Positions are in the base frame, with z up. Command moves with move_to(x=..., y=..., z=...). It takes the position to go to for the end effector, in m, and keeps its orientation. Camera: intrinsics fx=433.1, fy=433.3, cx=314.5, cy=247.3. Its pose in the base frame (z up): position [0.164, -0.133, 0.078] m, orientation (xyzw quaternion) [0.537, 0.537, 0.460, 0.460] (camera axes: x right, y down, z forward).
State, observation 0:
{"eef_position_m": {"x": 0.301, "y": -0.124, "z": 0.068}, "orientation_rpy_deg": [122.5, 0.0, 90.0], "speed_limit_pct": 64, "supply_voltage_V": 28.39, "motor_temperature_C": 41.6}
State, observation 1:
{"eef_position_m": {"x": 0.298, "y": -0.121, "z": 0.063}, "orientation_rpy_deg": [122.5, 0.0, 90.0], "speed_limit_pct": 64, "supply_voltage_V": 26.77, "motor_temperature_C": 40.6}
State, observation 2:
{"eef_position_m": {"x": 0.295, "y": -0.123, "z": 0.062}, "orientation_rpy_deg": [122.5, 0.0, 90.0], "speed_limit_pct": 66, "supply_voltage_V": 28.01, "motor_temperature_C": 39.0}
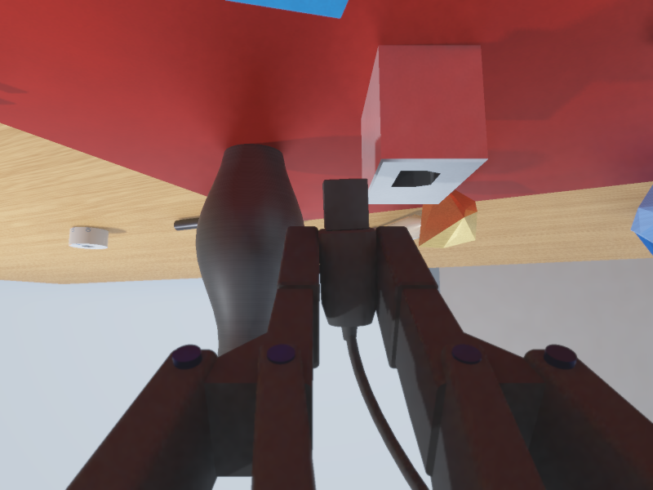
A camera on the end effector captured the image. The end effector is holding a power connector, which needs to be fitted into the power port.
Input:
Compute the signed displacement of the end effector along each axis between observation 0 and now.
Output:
{"x": -0.006, "y": 0.001, "z": -0.006}
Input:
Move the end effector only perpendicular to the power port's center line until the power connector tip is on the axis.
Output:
move_to(x=0.308, y=-0.099, z=0.062)
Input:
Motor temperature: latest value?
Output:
39.0 C
